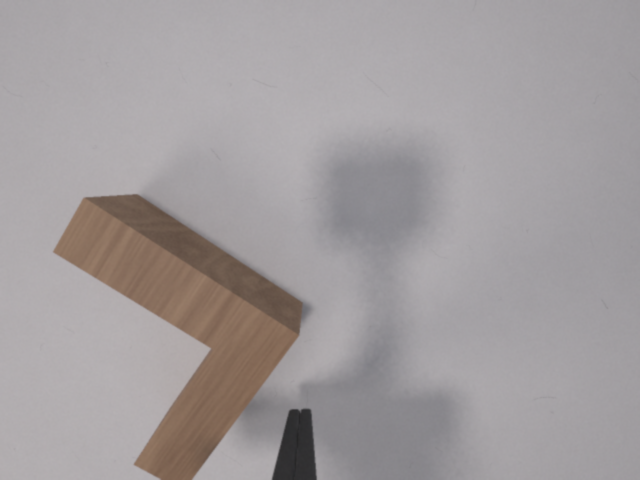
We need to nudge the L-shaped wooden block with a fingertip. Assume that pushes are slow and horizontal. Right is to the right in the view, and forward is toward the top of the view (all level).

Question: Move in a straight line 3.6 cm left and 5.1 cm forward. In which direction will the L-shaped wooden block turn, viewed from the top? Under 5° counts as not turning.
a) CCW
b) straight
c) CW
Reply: a
